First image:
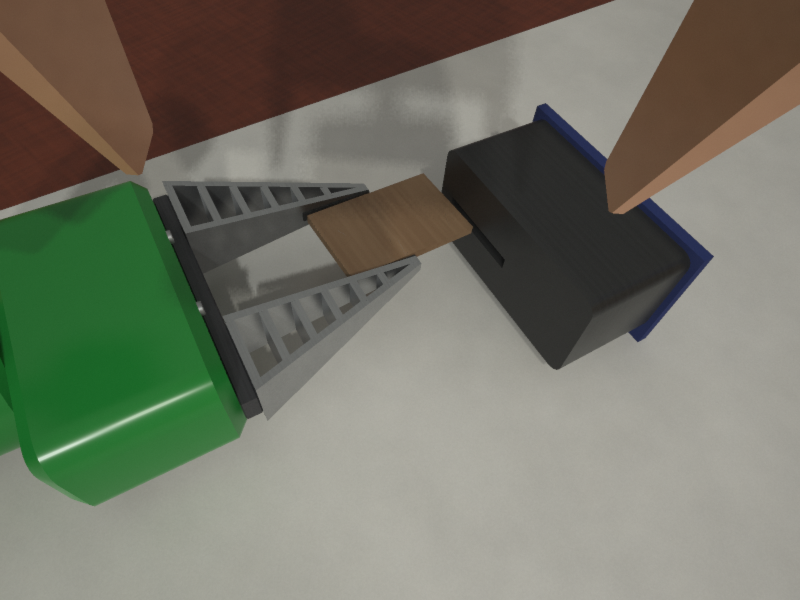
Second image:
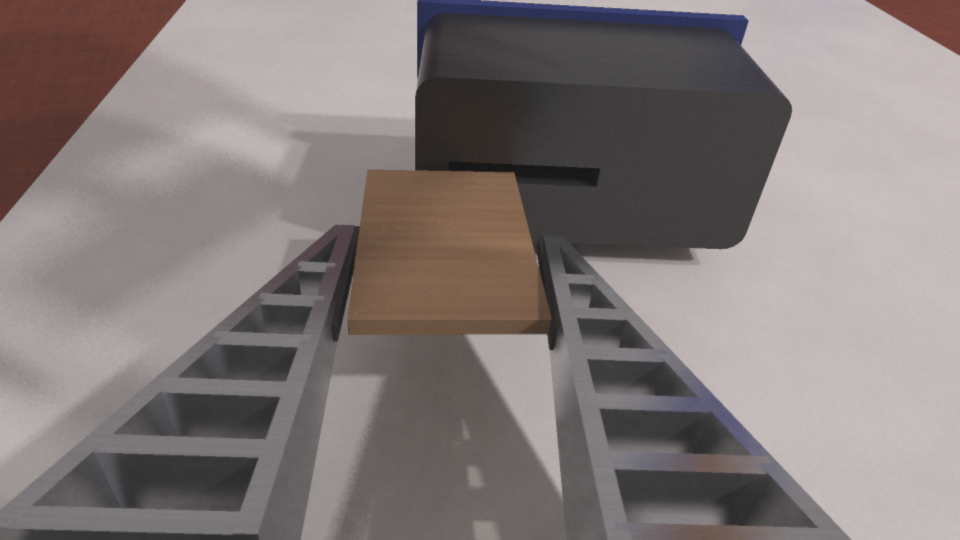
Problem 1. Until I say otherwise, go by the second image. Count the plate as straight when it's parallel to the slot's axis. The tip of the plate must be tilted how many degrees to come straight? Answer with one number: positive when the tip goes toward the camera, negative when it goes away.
+3°
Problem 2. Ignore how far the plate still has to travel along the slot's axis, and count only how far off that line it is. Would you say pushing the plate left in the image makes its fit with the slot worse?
Yes
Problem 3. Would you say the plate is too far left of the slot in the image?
Yes
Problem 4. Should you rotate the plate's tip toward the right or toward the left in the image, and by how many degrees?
Toward the right, 4°
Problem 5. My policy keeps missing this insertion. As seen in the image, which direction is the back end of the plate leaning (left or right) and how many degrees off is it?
Right, 4 degrees
